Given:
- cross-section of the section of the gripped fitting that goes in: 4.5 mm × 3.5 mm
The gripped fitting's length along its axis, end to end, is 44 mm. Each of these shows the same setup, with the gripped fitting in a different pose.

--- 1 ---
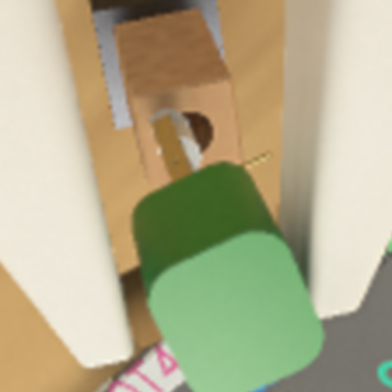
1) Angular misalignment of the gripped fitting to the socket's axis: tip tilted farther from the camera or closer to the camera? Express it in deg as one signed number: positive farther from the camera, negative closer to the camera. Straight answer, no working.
5
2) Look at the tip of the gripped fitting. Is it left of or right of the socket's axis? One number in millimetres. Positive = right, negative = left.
-2.1

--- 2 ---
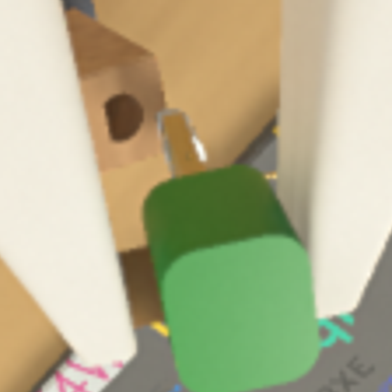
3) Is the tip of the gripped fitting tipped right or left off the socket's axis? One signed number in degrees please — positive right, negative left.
19
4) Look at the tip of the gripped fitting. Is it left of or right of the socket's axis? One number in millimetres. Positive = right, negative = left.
4.5

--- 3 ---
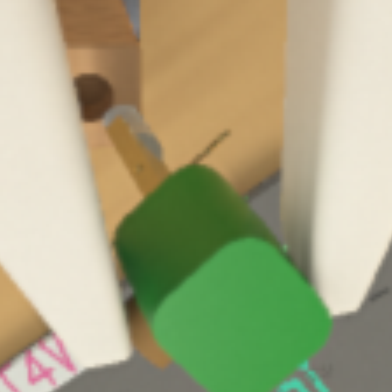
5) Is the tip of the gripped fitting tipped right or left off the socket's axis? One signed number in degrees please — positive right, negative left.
-6
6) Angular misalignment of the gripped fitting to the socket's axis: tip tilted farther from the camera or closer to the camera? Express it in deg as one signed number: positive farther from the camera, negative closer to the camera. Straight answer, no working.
-3
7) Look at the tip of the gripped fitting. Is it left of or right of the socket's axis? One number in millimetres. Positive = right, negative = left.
2.6

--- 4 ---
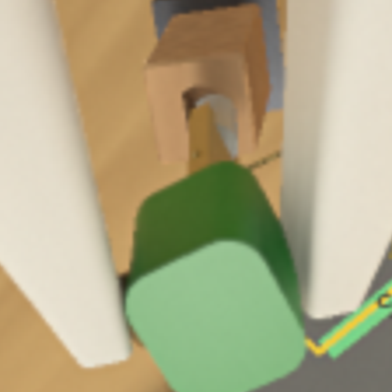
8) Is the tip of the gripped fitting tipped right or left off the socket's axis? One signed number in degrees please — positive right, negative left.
-7
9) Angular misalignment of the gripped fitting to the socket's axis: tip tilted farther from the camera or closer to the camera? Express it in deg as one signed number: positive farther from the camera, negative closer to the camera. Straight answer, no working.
-1
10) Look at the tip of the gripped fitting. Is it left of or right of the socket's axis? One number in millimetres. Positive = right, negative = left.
1.6

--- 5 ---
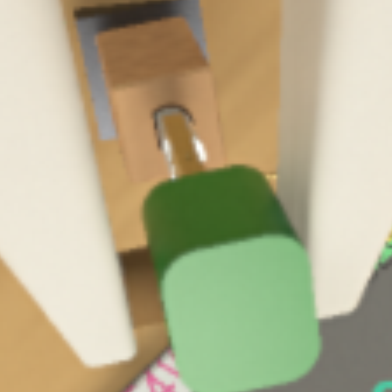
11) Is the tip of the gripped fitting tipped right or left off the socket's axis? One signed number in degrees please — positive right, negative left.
0
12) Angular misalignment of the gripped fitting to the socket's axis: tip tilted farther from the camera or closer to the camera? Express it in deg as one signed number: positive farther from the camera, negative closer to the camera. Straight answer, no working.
0
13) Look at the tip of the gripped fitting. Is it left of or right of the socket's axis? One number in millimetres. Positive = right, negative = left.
0.0

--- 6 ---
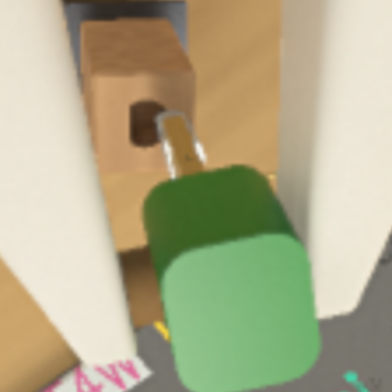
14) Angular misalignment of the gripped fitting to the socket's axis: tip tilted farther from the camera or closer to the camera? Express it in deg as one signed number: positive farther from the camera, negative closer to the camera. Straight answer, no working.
0
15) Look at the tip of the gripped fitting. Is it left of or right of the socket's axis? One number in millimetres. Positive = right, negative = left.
2.2

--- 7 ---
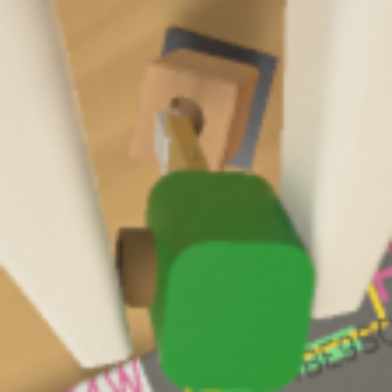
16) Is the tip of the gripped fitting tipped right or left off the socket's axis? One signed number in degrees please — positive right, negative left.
-17
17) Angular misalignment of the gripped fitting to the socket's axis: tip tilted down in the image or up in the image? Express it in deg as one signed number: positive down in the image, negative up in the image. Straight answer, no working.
-11
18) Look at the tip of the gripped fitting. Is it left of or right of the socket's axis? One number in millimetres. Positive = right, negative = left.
0.0

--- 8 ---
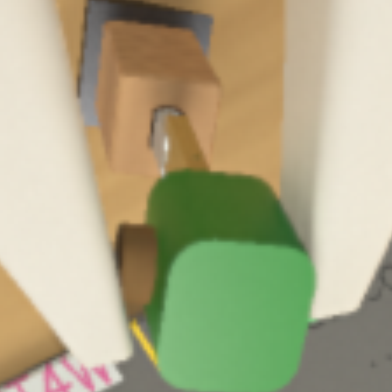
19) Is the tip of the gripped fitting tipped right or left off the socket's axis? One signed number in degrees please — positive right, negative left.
0
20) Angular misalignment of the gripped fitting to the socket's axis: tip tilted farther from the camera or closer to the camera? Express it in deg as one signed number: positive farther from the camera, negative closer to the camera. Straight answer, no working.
0
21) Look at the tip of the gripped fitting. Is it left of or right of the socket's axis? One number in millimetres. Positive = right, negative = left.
0.0
